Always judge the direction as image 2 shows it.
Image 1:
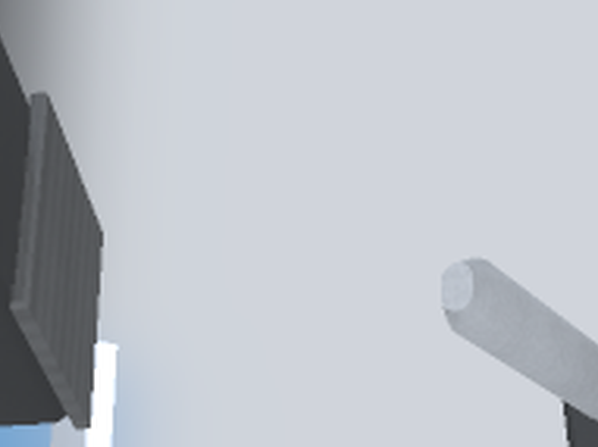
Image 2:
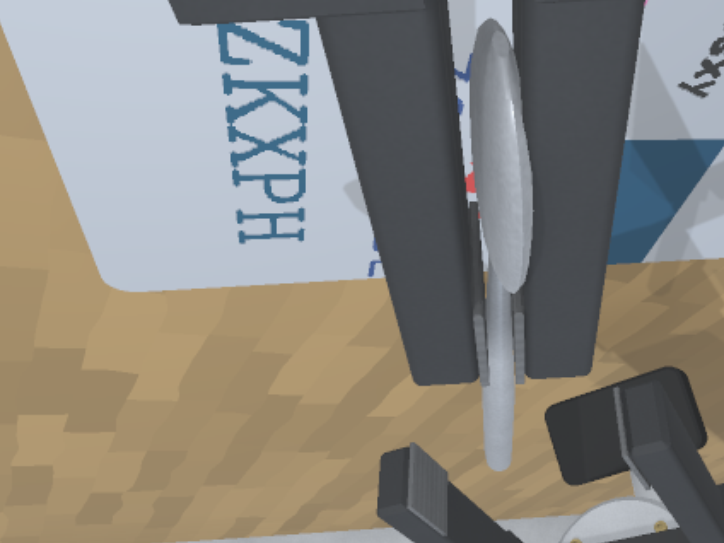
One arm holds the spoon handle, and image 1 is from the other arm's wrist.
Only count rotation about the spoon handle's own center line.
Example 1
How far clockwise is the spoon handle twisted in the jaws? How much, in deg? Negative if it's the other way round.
-8
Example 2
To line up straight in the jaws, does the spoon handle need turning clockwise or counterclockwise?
clockwise
